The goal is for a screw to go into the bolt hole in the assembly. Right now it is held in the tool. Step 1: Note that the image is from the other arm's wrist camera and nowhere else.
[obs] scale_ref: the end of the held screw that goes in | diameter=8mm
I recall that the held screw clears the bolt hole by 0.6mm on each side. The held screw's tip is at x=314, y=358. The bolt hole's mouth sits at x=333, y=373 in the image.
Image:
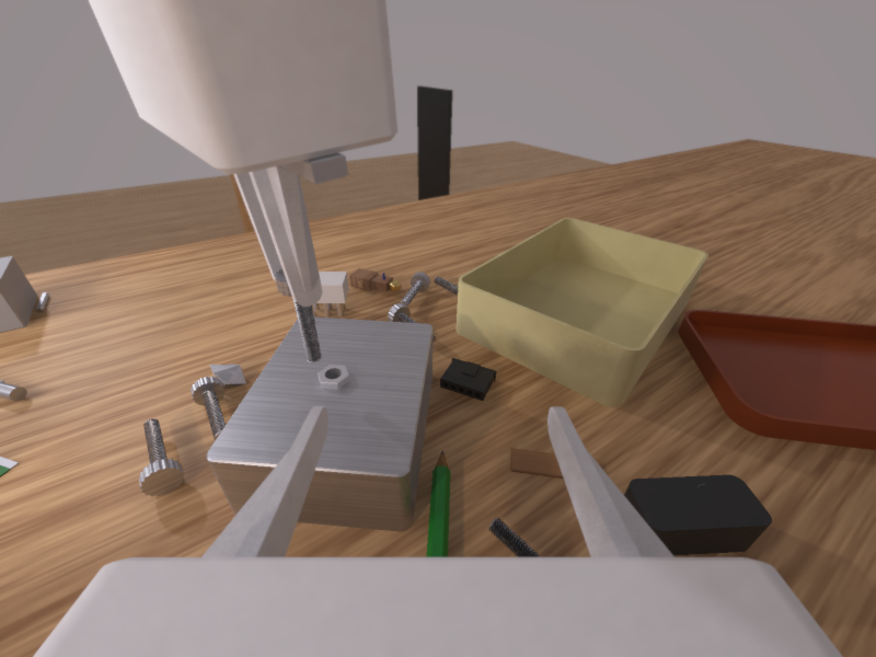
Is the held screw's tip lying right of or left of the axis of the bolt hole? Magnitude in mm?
Left, 8.3 mm
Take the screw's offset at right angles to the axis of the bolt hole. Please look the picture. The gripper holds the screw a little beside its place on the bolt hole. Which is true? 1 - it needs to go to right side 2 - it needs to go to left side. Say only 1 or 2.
1
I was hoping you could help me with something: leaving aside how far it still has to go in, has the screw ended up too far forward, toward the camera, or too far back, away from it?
forward
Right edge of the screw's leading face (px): x=321, y=356
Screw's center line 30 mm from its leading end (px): x=304, y=309
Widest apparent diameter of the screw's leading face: 15 px
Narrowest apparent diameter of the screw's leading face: 9 px
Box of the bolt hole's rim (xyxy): [324, 368, 341, 379]
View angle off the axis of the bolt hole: 50°
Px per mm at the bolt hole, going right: 1.9
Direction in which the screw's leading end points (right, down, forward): [-0.02, 0.82, 0.57]
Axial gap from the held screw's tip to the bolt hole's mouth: 14.9 mm
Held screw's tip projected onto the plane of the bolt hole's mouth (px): x=318, y=379
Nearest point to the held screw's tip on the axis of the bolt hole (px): x=329, y=352
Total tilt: 0°
